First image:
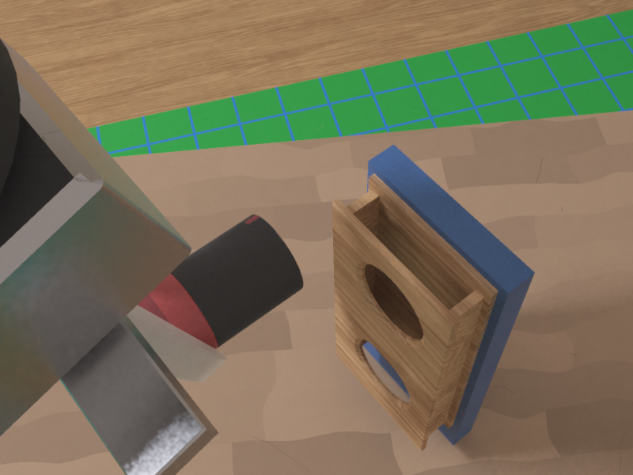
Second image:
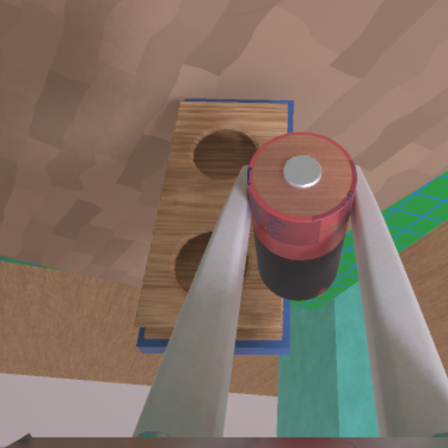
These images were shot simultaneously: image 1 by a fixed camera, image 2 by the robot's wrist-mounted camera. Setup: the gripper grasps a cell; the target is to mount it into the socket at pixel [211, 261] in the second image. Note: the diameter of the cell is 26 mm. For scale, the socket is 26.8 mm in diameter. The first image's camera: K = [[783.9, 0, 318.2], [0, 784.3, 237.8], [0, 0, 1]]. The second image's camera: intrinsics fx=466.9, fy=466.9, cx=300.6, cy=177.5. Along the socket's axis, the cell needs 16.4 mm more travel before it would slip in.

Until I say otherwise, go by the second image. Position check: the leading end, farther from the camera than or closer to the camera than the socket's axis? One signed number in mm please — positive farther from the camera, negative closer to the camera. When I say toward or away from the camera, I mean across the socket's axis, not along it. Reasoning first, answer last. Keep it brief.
The second image: leading end at [298, 262], socket at [211, 261]
The first image: leading end at [277, 251], socket at [388, 305]
Let g be the gap along the axis, d the offset away from the second image's camera, and s the offset to the right in the second image
s ≈ 29.0 mm
In the second image it looks -9.3 mm out along the axis: 0.44 g + 0.88 d - 0.17 s = -9.3
In the first image it looks 16.8 mm out along the axis: 0.94 g + 0.29 d + 0.17 s = 16.8
Solving: g = 16.7 mm, d = -13.3 mm
Final answer: -13.3
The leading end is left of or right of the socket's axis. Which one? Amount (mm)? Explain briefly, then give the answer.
Leading end at [298, 262], socket at [211, 261]
Gap along the axis ≈ 16.4 mm
Pushed straight in, it lands at [297, 281]
Its miss has a component of 82.3 px right
Scale that way ≈ 2.83 px/mm
Offset = 82.3 / 2.83 = 29.1 mm
Final answer: 29.1 mm right
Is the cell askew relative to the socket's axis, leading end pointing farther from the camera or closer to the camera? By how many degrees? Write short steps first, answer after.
If it were straight, the cell would be seen about 24° from end-on
It's seen about 24° from end-on
Its back end leans 24 - 24 = 0°
Final answer: 0°
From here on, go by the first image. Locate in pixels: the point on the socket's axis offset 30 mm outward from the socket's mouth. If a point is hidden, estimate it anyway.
[306, 366]
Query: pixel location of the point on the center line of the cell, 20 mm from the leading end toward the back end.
[220, 290]
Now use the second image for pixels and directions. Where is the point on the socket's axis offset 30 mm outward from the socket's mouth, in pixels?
[198, 220]
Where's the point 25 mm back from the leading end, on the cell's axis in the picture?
[299, 224]
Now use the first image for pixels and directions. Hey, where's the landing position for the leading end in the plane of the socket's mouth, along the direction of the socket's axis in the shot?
[321, 221]
